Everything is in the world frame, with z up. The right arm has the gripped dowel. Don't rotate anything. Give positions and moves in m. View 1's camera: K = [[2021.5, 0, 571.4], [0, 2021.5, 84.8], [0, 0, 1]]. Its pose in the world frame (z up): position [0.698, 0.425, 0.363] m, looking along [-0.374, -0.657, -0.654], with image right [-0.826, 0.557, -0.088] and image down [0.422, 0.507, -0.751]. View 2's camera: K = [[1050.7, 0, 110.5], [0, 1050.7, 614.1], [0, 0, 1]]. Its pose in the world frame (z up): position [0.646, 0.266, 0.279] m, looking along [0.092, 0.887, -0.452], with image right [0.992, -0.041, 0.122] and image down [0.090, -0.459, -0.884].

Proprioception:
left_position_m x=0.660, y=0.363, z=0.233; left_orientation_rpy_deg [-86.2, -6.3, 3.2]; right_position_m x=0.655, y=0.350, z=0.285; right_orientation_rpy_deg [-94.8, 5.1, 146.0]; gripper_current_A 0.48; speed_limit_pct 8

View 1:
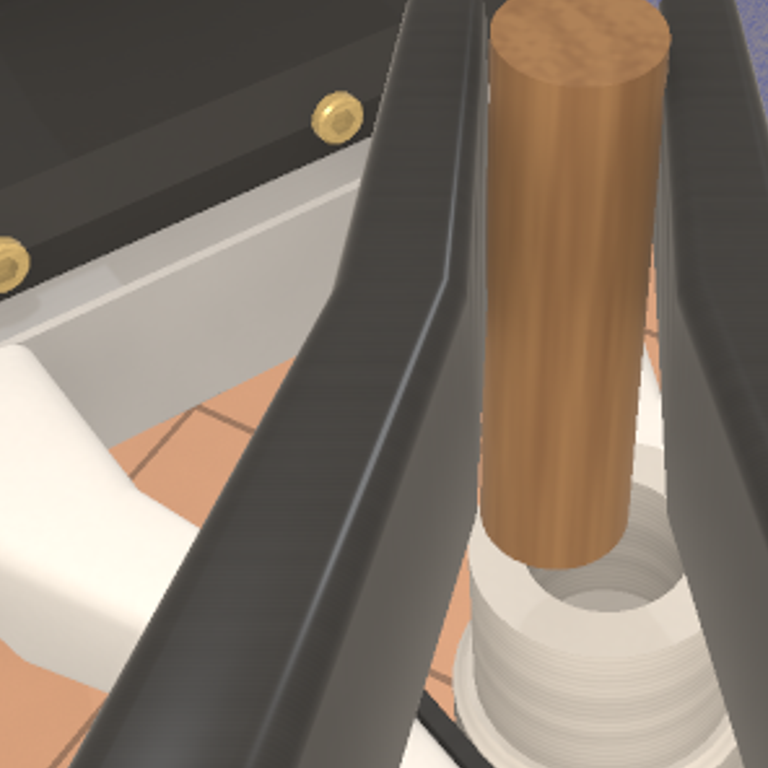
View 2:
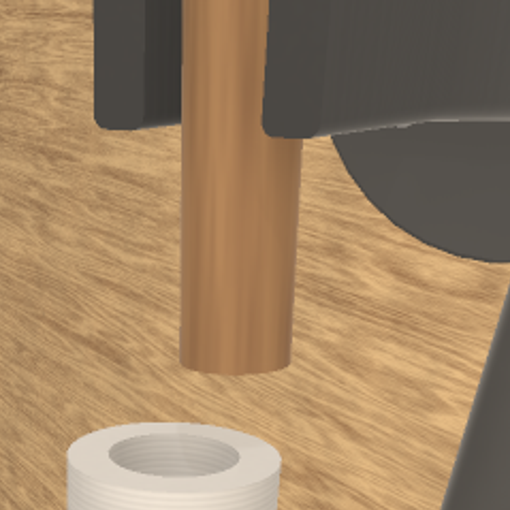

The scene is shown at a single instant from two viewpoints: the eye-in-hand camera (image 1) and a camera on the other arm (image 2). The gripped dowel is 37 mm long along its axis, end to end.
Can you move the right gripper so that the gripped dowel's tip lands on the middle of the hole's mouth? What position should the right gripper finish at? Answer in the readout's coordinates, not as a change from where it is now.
x=0.651, y=0.349, z=0.277
